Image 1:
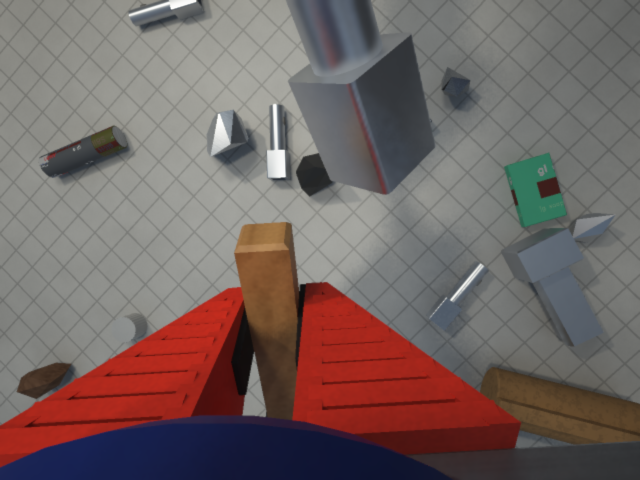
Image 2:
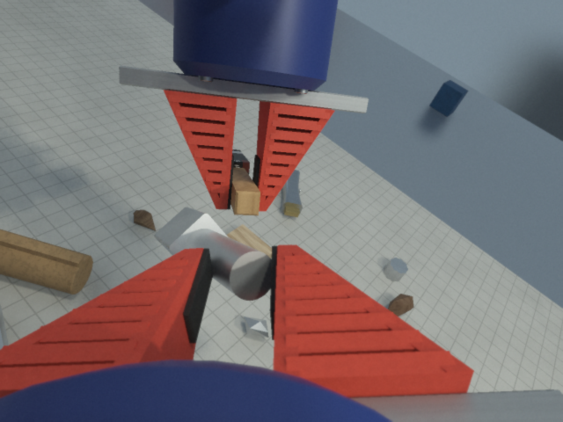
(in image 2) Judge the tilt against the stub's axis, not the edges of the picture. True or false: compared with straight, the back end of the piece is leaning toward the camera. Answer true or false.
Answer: true
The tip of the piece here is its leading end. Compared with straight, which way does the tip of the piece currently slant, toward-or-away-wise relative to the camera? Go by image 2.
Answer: Away from the camera
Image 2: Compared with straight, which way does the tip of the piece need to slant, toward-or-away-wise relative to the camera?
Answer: Toward the camera
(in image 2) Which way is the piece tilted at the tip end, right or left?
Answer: Left
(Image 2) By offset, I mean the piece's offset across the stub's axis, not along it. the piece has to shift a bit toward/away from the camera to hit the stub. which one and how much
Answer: toward, 6 mm
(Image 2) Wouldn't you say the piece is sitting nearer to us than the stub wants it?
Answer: No
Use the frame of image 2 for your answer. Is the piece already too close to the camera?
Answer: No
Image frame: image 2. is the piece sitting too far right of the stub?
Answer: no
